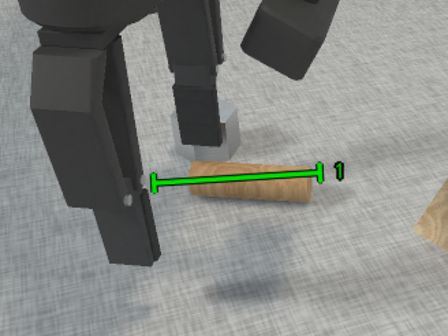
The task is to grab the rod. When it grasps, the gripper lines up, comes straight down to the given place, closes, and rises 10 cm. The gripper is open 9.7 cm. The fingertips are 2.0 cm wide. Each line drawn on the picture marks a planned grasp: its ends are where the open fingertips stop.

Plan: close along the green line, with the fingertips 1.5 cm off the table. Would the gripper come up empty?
No.
